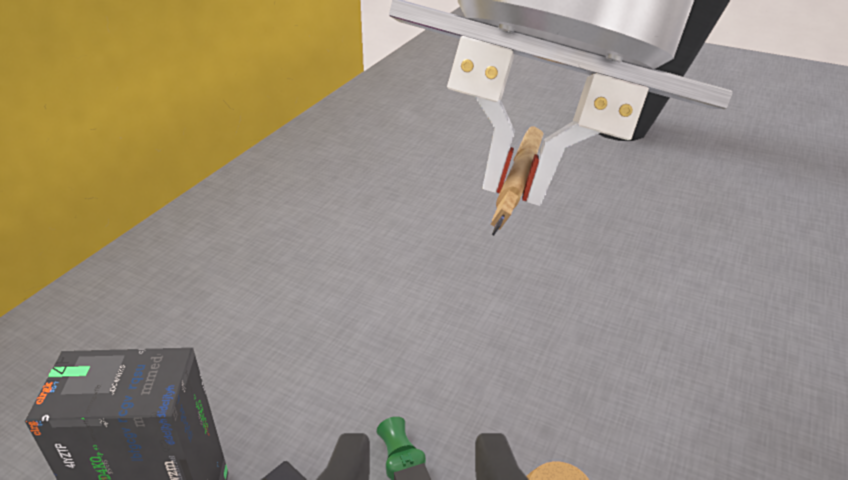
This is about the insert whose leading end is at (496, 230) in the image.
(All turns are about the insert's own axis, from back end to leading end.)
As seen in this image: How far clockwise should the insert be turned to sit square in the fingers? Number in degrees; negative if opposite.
-15.1

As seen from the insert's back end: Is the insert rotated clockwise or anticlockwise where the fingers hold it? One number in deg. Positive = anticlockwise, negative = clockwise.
15.1

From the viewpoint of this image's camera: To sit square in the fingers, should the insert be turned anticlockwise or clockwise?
Anticlockwise

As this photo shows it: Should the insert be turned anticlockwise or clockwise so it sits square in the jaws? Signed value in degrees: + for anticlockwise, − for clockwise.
15.1
